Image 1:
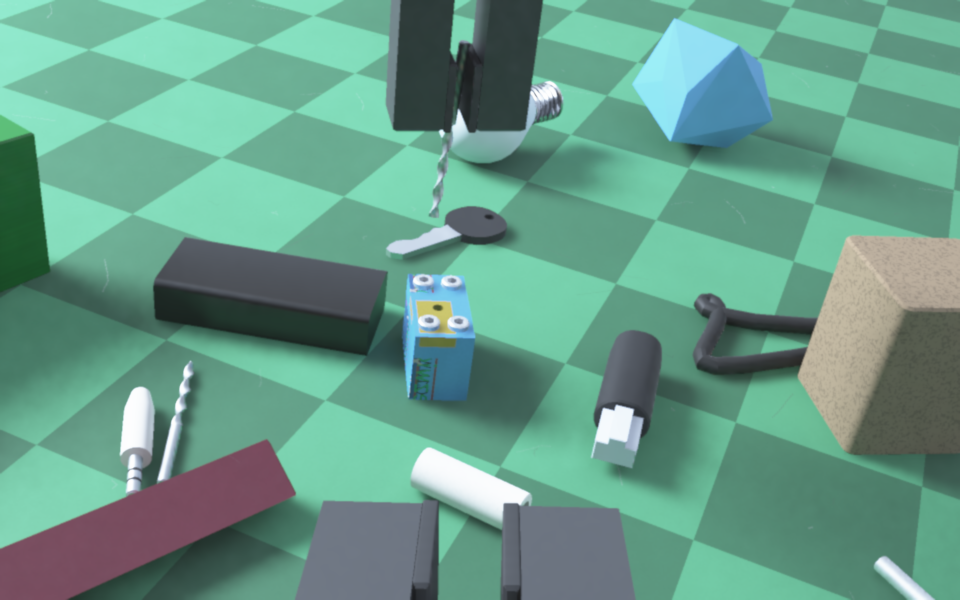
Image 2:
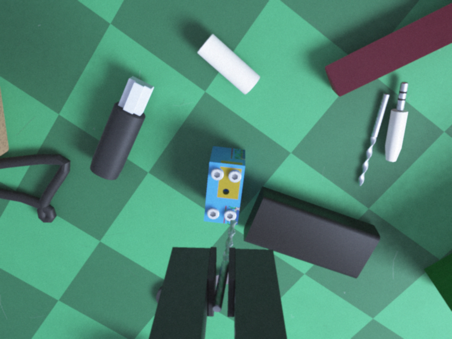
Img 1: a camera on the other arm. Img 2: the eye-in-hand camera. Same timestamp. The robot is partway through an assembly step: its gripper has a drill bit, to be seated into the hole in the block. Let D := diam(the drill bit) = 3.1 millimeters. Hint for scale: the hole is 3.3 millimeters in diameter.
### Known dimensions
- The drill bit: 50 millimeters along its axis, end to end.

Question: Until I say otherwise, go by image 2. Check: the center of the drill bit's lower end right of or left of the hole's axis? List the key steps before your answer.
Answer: Leading end at [233, 221], hole at [225, 191]
Gap along the axis ≈ 31.8 mm
Pushed straight in, it lands at [235, 189]
Its miss has a component of 9.4 px right
Scale that way ≈ 2.03 px/mm
Offset = 9.4 / 2.03 = 4.6 mm
Answer: right

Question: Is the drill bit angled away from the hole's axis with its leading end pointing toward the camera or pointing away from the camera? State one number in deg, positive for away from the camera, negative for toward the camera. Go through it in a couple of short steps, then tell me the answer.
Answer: Leading end at [233, 221]
30 mm back along its center line: [224, 267]
If it were straight, that would be at [231, 263]
The difference has a component of 5.0 px away from the camera
At about 2.36 px/mm, that's 5.0 / 2.36 = 2.1 mm
Its tail end leans asin(2.1 / 30) = 4° that way, so its leading end points toward the camera
Answer: -4

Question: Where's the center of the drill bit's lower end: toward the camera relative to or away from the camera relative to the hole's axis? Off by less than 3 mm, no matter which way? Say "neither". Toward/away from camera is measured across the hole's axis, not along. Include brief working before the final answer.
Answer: Image 2: leading end at [233, 221], hole at [225, 191]
Image 1: leading end at [433, 216], hole at [438, 307]
Let g be the gap along the axis, d the offset away from image 2's camera, and s the offset to the right in image 2
s ≈ 4.6 mm
In image 2 it looks 12.0 mm out along the axis: 0.43 g + 0.9 d - 0.02 s = 12.0
In image 1 it looks 24.9 mm out along the axis: 0.83 g + 0.55 d - 0.1 s = 24.9
Solving: g = 31.7 mm, d = -1.7 mm
Answer: neither
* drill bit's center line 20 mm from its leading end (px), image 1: [445, 149]
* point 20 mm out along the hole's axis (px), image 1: [444, 250]
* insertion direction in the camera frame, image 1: [-0.12, 0.83, 0.55]
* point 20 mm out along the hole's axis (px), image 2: [223, 210]
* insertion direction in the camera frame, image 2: [0.04, -0.38, 0.92]
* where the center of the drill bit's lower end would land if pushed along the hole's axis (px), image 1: [423, 311]
